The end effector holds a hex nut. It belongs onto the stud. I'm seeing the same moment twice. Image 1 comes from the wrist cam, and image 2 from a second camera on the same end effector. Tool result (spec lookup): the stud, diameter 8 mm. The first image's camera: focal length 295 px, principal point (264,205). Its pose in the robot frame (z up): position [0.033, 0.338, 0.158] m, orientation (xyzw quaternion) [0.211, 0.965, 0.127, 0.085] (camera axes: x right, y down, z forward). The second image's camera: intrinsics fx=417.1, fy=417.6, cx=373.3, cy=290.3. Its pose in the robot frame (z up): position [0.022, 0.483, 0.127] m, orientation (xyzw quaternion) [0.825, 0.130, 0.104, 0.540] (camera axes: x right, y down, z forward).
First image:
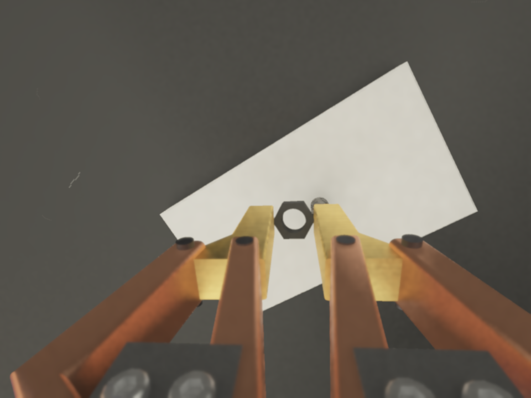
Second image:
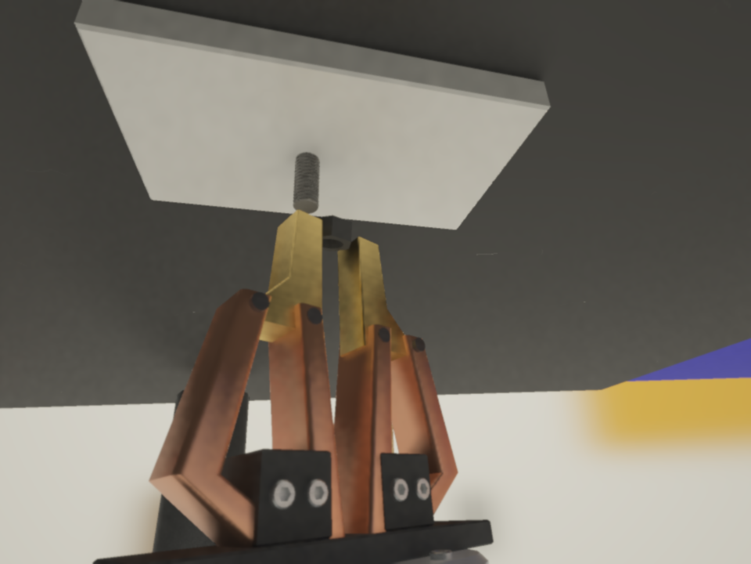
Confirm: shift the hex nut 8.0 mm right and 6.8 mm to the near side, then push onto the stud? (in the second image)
Not yet. That move goes the wrong way. Swing the hex nut's tail end 3 deg right and 9 deg to the near side, pivoting on its leading end. Move the hex nut 8.0 mm left and 6.8 mm to the near side. Then push it straight on.
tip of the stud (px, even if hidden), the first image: (322,219)
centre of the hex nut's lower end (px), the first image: (294,217)
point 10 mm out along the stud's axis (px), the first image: (325,228)
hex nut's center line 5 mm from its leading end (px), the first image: (293,220)
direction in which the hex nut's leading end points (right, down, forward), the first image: [0.17, -0.13, 0.98]
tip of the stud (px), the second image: (305,207)
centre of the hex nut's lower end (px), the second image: (331,224)
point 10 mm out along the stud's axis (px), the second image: (304,235)
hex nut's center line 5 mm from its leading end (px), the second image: (330,238)
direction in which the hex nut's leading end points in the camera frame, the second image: [0.03, -0.97, 0.25]
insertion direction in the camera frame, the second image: [-0.03, -0.92, 0.39]
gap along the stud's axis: 1.3 mm
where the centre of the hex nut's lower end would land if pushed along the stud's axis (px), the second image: (331,220)
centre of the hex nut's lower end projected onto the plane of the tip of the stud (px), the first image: (294,216)
